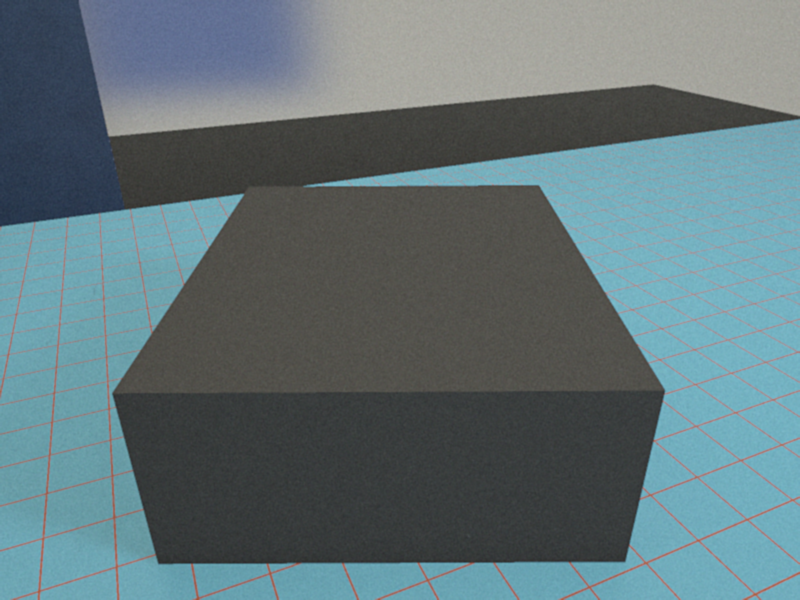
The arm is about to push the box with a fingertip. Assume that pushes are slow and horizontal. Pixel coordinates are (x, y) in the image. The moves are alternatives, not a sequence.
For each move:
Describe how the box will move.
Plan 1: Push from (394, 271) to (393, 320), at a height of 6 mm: It slides along with almost no turn.
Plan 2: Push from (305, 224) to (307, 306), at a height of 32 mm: It slides, and turns counterclockwise by about 15° (seen from above).
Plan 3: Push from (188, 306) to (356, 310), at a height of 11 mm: It slides, and turns clockwise by about 20° (seen from above).
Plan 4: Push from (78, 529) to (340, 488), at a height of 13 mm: It slides, and turns counterclockwise by about 20° (seen from above).
